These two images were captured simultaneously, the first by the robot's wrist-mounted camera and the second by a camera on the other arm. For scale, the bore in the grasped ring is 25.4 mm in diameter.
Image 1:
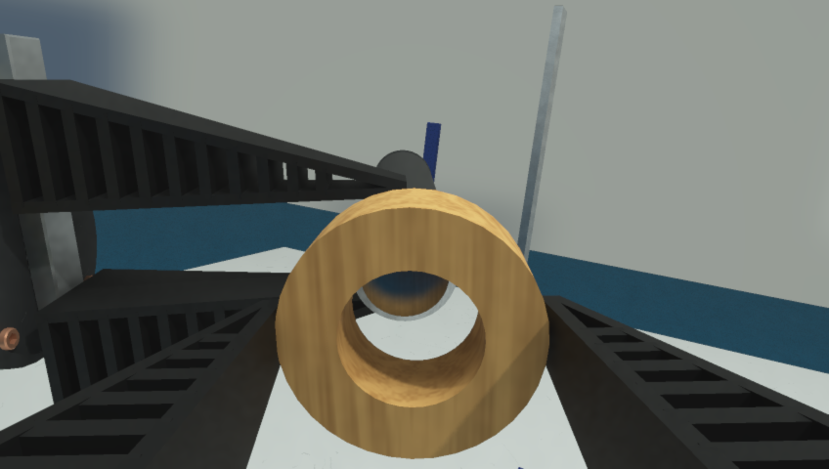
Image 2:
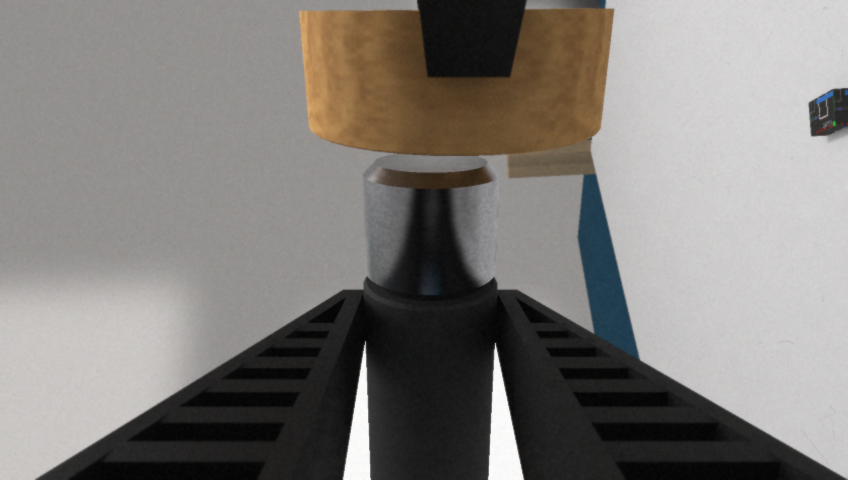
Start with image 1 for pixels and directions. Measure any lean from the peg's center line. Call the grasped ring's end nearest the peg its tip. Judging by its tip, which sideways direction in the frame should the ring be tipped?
Left
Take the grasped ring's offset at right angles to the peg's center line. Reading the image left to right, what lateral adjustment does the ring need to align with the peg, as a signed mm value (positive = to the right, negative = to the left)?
-2 mm
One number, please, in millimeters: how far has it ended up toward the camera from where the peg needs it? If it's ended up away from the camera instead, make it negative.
-4 mm
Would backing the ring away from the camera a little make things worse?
Yes
